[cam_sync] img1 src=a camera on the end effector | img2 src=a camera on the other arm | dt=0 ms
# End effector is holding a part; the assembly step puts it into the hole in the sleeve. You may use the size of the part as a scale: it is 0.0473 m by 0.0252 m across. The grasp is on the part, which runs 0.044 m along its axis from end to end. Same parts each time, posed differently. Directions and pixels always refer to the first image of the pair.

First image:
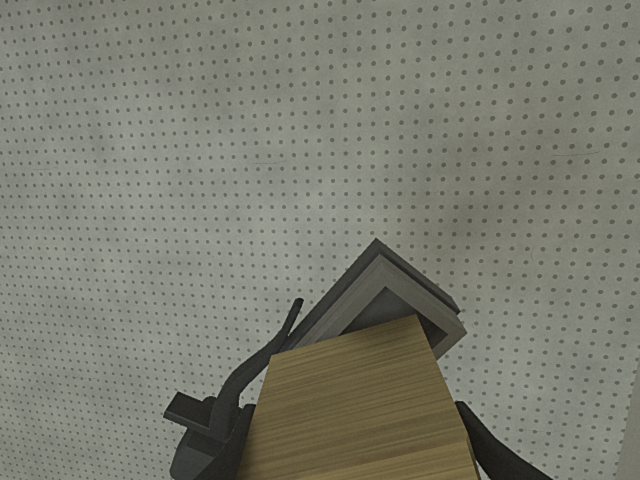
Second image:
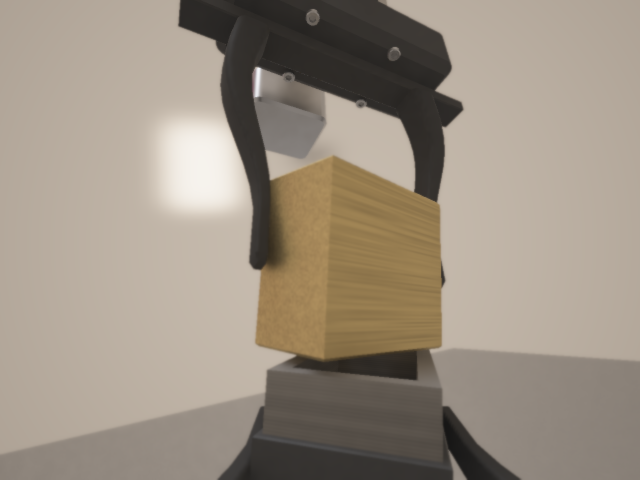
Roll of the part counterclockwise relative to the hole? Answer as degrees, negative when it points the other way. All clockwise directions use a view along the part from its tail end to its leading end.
-32
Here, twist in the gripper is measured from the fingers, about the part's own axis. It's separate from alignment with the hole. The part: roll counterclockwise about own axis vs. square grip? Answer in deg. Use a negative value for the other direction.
19
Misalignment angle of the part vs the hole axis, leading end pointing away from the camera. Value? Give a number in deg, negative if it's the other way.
1
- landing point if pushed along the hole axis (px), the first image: (353, 361)
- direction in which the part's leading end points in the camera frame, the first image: [0.04, -0.30, 0.95]

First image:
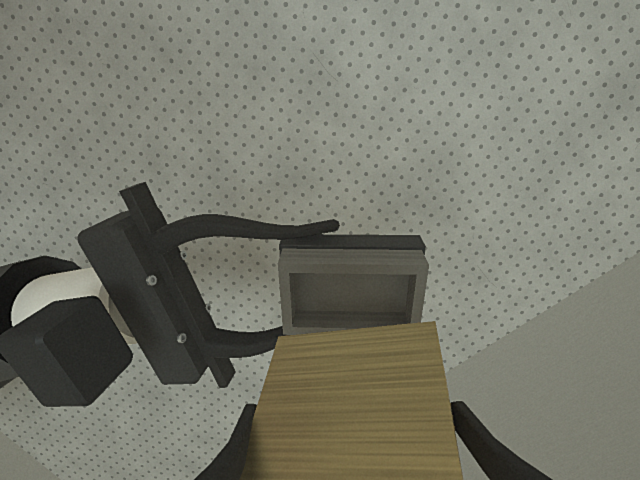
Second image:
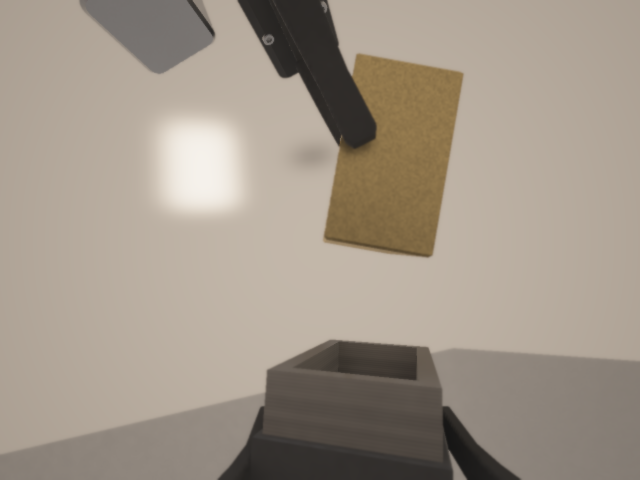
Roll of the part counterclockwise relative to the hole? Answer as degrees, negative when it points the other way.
16
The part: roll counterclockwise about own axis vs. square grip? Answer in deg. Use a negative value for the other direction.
17
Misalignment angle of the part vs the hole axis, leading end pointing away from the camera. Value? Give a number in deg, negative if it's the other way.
-9
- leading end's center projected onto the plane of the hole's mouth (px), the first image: (357, 298)
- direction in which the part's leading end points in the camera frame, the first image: [0.14, -0.57, 0.81]

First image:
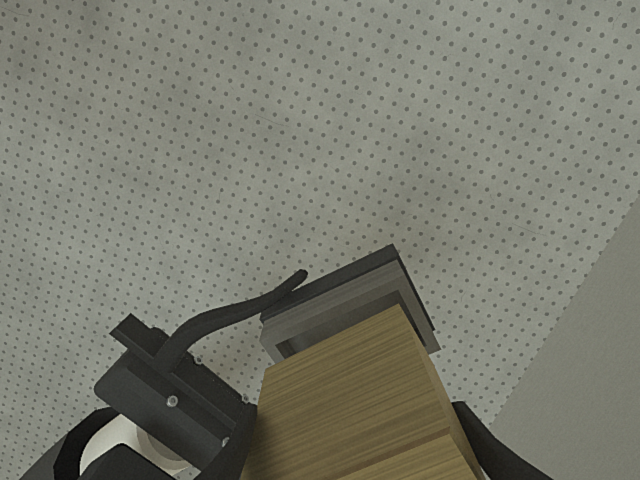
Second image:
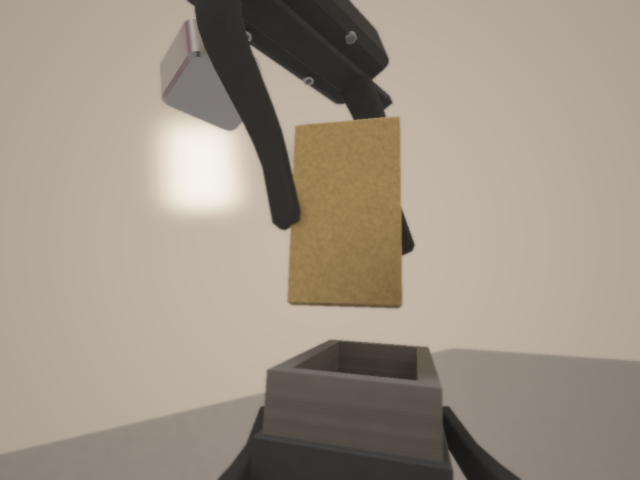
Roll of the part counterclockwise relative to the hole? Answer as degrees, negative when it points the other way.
2
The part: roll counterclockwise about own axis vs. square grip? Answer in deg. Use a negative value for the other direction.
30
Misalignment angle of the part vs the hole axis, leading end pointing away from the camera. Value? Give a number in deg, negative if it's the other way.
1
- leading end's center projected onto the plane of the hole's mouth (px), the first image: (346, 338)
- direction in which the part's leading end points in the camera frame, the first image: [0.00, -0.34, 0.94]

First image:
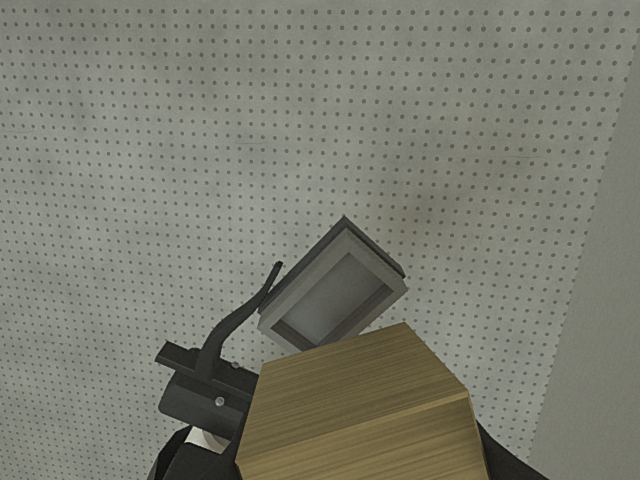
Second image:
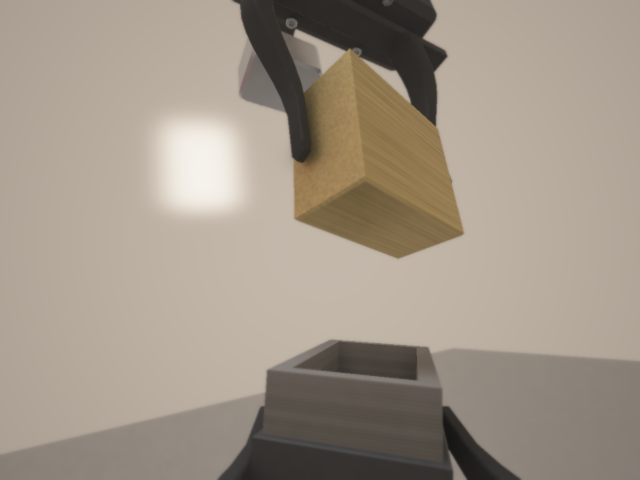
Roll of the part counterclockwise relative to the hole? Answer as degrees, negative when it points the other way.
-32
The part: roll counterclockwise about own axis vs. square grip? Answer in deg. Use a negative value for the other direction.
15
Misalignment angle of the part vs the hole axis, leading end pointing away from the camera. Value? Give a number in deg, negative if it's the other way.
16
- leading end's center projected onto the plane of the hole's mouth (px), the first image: (338, 315)
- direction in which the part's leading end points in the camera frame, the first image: [-0.05, -0.08, 1.00]

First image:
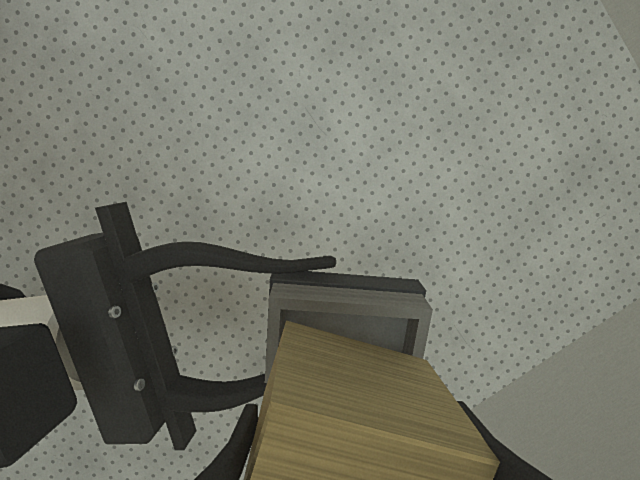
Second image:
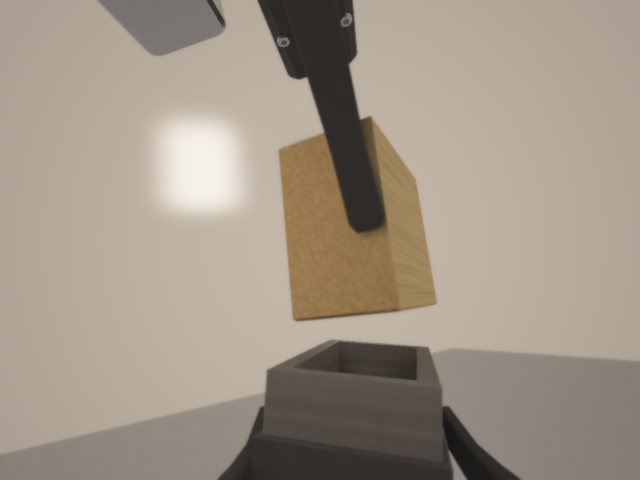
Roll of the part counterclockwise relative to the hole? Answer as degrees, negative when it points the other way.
-12
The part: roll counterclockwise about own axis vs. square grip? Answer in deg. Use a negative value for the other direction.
-18
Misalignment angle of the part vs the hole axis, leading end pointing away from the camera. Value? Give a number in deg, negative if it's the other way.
9
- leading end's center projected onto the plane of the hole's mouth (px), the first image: (342, 353)
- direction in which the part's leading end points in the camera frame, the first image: [-0.04, -0.12, 0.99]
